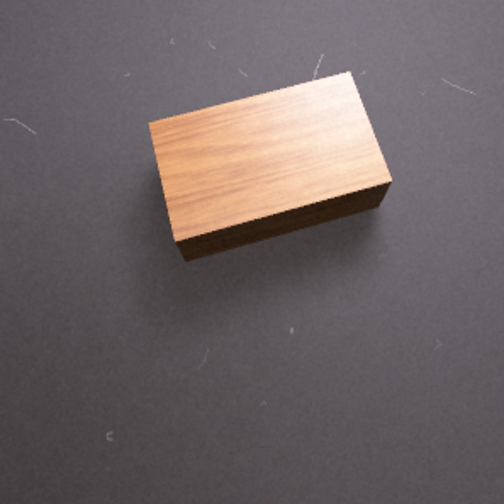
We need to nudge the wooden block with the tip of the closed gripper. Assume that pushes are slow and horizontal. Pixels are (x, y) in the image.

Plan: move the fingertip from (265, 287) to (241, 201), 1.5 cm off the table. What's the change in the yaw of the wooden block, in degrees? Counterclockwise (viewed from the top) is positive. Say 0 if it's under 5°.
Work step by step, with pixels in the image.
In the image, it goes mostly up.
The center of mass is at (267, 166).
The push's line passes left of the center of mass.
Pushing up, left of the center of mass, turns it clockwise.
Answer: -16
